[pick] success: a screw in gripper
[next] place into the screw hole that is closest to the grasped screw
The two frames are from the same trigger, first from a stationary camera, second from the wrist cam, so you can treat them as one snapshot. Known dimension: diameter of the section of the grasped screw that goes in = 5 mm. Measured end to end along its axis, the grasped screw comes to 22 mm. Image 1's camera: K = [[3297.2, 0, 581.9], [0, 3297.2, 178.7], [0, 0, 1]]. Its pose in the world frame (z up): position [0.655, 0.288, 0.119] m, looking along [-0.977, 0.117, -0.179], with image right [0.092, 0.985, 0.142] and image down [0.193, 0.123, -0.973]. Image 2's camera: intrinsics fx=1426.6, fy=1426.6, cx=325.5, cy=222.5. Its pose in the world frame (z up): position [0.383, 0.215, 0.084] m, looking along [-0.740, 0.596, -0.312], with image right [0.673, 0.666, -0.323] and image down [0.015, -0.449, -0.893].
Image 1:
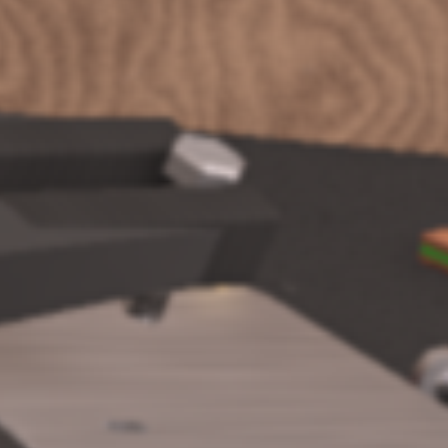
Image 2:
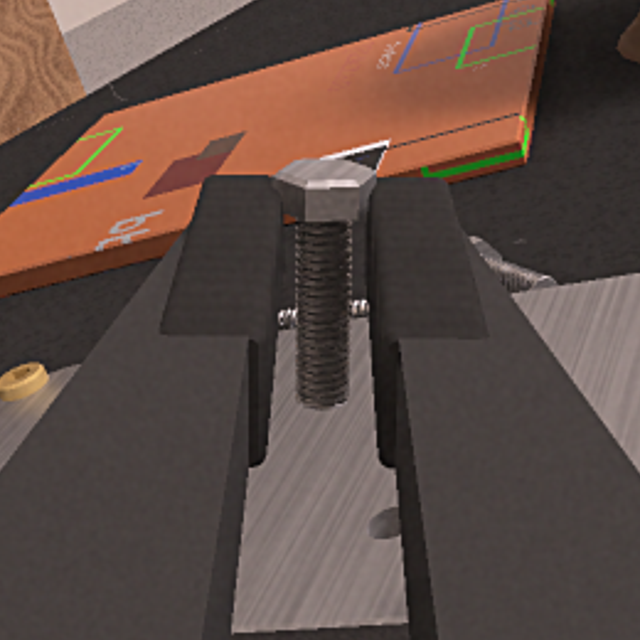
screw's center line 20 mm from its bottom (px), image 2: (324, 186)
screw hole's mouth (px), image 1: (125, 426)
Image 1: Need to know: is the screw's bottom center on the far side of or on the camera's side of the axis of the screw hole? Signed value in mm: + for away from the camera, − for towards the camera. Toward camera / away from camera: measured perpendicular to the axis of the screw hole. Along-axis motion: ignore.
+3.8
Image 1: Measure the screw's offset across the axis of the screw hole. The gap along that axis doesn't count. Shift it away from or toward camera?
Toward
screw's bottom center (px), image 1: (141, 312)
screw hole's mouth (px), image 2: (393, 521)
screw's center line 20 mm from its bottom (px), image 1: (205, 164)
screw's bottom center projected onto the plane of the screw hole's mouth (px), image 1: (128, 418)
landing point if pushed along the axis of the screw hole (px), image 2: (365, 514)
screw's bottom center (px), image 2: (322, 399)
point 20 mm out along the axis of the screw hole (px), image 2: (322, 330)
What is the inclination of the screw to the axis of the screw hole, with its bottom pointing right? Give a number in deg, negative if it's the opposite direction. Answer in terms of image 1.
-15
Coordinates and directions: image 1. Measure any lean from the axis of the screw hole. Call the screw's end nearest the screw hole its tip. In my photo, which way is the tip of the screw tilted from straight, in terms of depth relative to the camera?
Away from the camera
